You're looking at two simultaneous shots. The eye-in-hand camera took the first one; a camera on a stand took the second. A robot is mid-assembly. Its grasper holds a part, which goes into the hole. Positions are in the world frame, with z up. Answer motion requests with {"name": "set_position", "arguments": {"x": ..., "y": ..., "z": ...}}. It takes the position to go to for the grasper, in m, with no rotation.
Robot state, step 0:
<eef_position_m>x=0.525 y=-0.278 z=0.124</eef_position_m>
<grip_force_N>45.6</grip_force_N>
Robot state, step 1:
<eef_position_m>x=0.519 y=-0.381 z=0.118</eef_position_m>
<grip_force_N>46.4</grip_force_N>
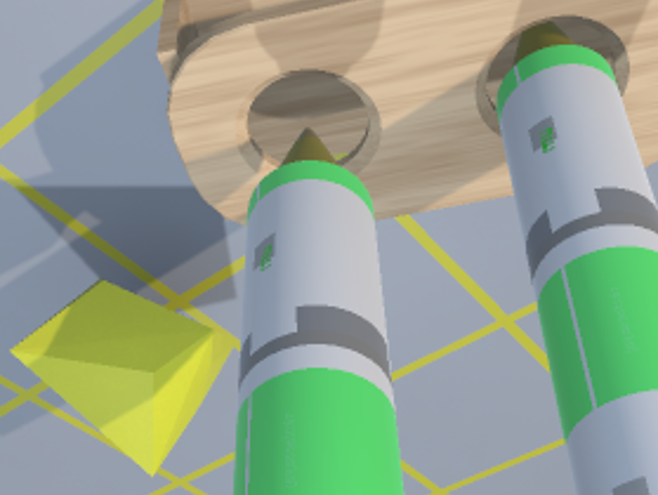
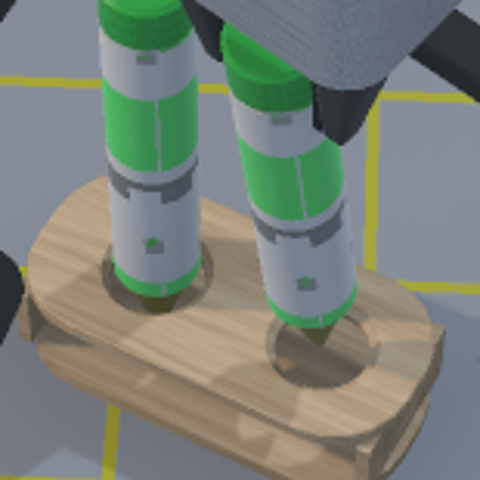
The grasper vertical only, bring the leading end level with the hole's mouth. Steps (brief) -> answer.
Now at x=0.519 y=-0.381 z=0.118
Move by x=0.000 y=0.000 z=-0.001
x: 0.519 + 0.000 = 0.519
y: -0.381 + 0.000 = -0.381
z: 0.118 - 0.001 = 0.117
=> {"name": "set_position", "arguments": {"x": 0.519, "y": -0.381, "z": 0.117}}
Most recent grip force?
46.4 N
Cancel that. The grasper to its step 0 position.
{"name": "set_position", "arguments": {"x": 0.525, "y": -0.278, "z": 0.124}}
